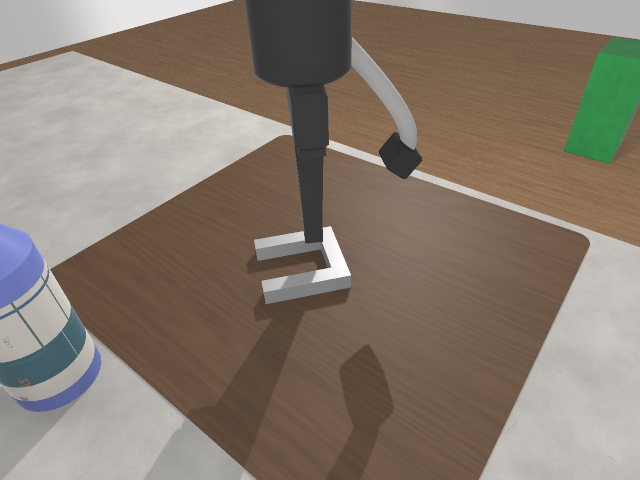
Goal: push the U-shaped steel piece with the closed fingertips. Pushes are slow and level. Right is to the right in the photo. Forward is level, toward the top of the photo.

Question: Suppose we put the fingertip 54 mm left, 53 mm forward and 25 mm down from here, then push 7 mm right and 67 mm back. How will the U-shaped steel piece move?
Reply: It slides, and turns counterclockwise by about 35° (seen from above).
